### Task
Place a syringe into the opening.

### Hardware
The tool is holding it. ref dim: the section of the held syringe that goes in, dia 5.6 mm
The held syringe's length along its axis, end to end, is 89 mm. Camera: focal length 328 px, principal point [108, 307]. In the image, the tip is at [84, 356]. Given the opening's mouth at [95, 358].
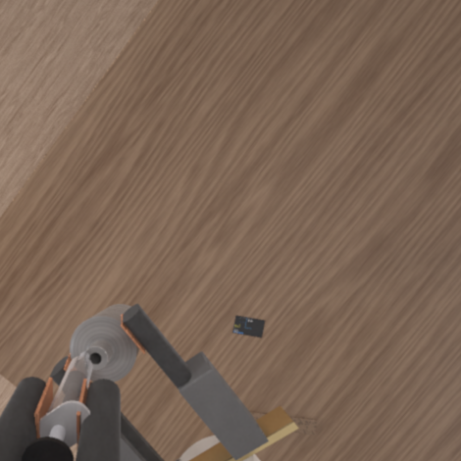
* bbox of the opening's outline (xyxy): [89, 352, 101, 364]
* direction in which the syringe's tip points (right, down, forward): [0.03, -0.15, 0.99]
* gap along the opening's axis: 1 mm
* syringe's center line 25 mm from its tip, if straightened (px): [70, 370]
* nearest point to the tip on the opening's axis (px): [95, 358]
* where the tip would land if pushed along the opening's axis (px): [85, 355]

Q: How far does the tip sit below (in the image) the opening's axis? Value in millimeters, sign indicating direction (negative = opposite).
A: -1

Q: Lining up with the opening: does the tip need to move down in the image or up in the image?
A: down

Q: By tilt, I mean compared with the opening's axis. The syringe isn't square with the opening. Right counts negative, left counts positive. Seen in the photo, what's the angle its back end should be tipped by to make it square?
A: 8°

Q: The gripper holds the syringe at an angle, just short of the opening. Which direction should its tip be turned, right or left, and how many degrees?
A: Right, 8 degrees

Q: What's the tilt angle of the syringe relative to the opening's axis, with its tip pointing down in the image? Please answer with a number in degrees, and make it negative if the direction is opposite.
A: -2
